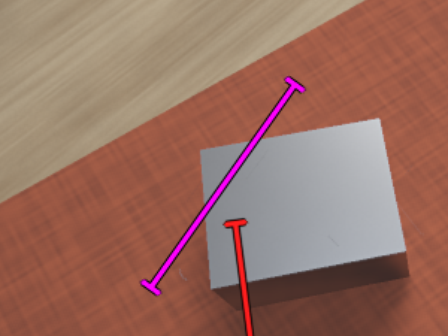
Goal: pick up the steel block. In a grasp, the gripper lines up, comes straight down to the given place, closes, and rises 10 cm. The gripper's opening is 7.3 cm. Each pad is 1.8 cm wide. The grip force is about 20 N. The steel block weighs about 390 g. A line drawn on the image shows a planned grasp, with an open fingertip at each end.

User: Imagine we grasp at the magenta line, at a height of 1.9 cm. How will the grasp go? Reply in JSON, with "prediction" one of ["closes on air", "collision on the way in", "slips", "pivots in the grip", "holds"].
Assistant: {"prediction": "slips"}
